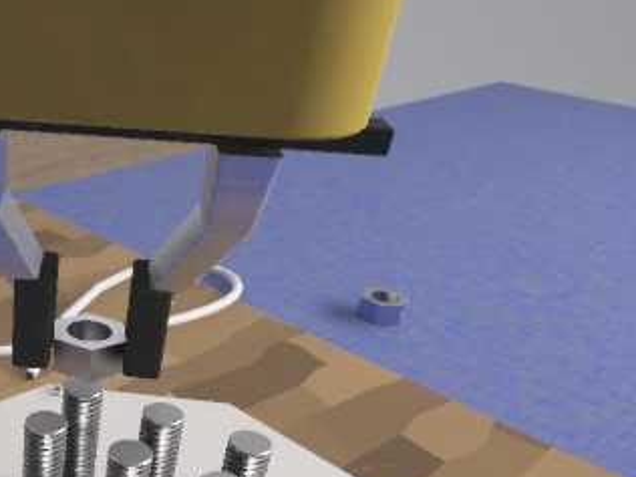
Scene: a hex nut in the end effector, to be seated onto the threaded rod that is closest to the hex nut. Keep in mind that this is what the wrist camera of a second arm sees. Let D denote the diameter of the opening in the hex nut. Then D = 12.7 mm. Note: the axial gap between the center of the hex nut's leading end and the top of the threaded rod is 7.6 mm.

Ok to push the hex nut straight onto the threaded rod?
Yes. It's lined up and straight, so push it straight on.
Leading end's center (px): x=86, y=363
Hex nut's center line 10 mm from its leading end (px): x=89, y=331
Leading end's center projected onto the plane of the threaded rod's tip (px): x=84, y=386
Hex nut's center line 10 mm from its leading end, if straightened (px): x=89, y=331
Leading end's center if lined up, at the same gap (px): x=85, y=363
